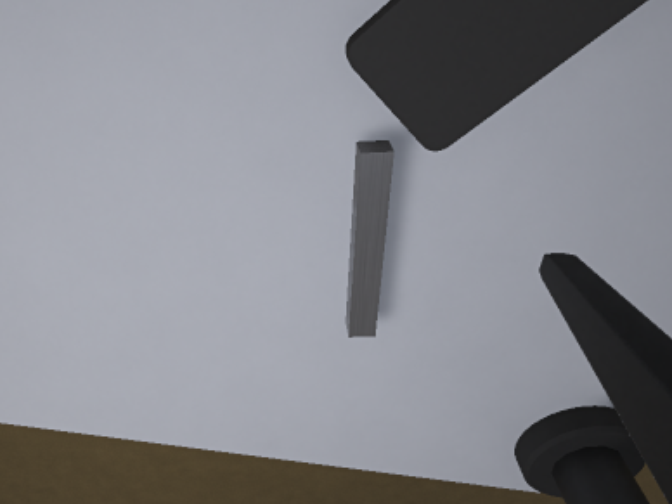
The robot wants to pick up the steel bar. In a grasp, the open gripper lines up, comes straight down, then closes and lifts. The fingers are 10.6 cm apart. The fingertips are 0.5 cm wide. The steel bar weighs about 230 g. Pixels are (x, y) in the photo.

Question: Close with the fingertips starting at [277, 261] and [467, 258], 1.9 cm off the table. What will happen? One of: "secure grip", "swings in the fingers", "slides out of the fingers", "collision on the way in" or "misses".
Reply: misses
